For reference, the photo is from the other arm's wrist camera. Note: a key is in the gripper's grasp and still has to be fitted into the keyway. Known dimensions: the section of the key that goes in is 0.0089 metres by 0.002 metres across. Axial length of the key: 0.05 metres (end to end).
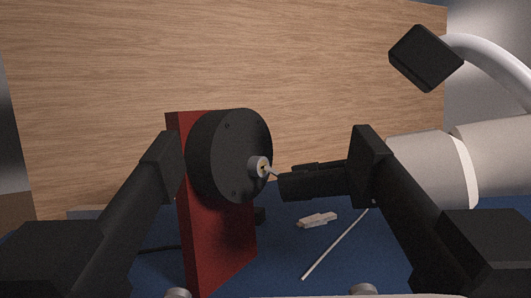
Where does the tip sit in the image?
[265, 166]
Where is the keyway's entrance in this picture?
[263, 166]
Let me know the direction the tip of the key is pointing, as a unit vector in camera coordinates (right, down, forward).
[-0.64, -0.34, 0.69]
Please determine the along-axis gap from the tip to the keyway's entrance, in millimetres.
0.7
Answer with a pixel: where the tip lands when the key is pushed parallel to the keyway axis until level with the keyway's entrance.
[264, 166]
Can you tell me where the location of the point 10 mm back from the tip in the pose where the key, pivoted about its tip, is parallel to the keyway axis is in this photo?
[273, 167]
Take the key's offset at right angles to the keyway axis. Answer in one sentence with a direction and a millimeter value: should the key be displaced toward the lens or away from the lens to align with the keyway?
It should be displaced 2.7 mm toward the lens.
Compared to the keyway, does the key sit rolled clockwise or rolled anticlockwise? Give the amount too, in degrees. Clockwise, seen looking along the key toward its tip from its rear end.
Hard to tell from this view: somewhere between 4° clockwise and 41° anticlockwise. A closer look or another angle would help.
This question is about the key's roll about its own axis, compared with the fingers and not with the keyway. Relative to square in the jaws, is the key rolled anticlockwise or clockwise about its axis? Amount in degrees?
Hard to tell from this view: probably between 16° clockwise and 29° anticlockwise. A closer look or another angle would help.
